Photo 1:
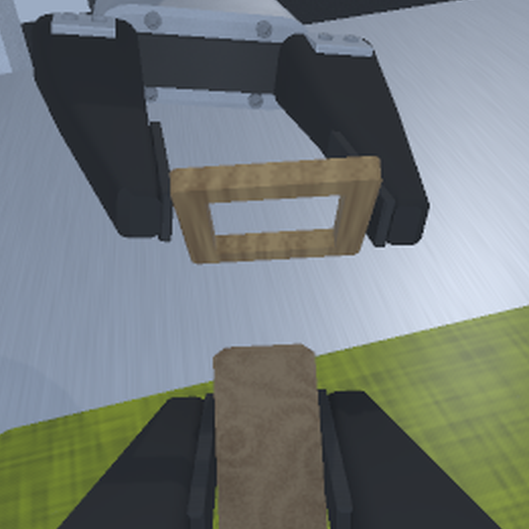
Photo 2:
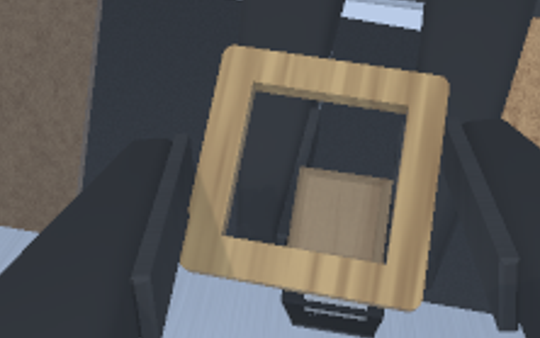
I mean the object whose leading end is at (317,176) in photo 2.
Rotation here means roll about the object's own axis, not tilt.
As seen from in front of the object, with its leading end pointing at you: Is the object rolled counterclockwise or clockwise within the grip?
Counterclockwise
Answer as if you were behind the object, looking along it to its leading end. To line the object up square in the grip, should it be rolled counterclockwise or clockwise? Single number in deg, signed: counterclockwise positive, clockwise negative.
13
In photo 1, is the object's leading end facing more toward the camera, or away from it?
Toward
